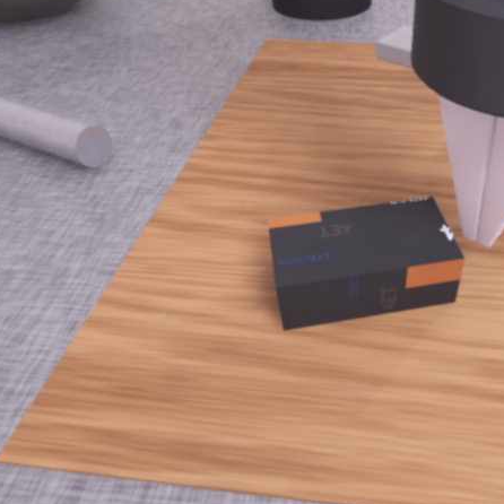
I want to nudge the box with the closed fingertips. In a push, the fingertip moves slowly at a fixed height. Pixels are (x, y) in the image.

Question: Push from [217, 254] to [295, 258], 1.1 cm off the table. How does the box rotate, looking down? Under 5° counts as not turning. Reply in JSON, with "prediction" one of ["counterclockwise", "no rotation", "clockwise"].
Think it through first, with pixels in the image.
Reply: In the image, it goes mostly right.
The center of mass is at [361, 260].
The push's line passes through the center of mass.
Pushing right, through the center of mass, slides it with almost no turn.
Answer: {"prediction": "no rotation"}
